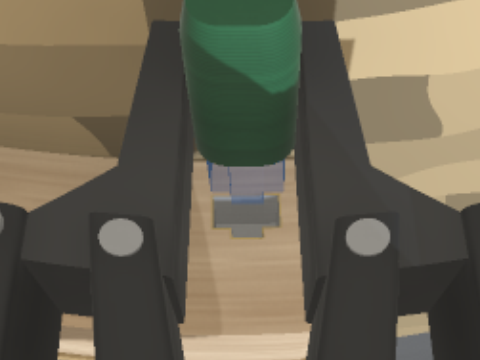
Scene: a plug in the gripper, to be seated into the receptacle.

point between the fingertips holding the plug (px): [243, 68]
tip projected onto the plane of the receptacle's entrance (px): [247, 219]
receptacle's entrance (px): [246, 211]

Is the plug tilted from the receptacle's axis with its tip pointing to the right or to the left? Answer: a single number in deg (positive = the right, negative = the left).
1
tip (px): [247, 176]
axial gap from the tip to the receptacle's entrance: 19.6 mm

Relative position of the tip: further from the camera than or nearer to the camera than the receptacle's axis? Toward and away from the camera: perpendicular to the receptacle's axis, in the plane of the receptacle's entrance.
nearer

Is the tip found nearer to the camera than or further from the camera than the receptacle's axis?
nearer

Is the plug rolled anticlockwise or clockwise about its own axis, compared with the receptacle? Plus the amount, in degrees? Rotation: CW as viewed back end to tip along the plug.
clockwise, 1°

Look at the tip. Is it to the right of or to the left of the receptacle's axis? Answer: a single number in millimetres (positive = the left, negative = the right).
-0.2
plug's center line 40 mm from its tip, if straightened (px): [247, 38]
